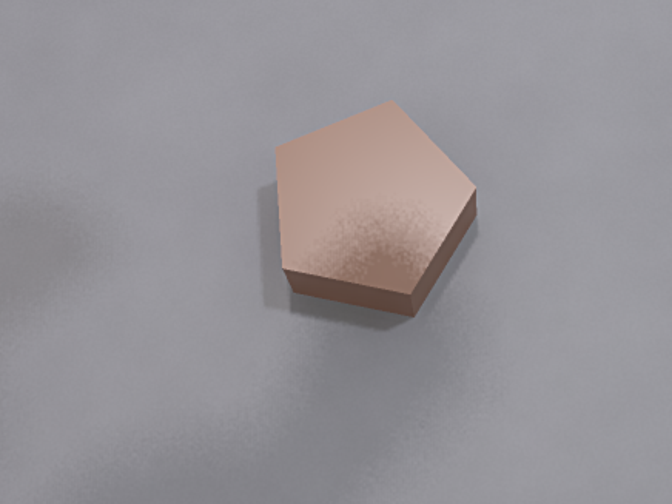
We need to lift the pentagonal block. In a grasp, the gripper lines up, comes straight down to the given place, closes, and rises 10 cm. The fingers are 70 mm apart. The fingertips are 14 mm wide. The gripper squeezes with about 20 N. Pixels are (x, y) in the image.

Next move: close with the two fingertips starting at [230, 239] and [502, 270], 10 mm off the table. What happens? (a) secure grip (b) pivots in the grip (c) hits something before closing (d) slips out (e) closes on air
a
